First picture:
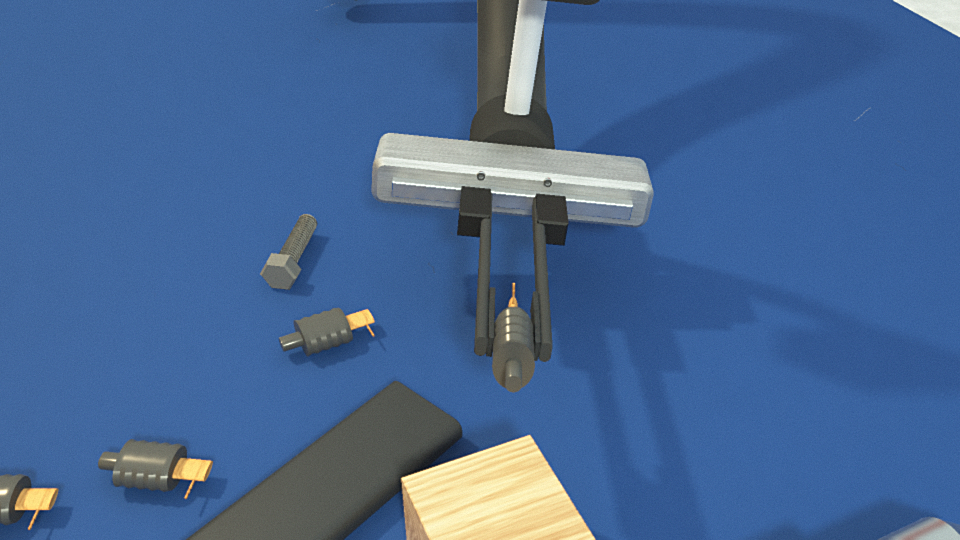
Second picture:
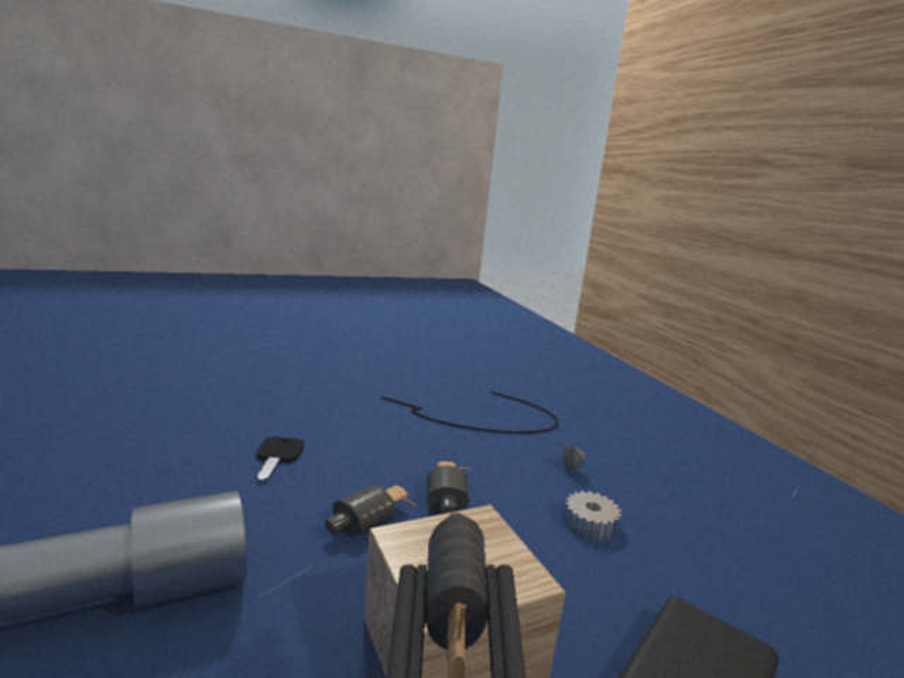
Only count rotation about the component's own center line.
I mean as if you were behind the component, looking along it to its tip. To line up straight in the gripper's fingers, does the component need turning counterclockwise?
Yes

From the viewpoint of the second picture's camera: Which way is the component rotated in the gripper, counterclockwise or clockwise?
Clockwise
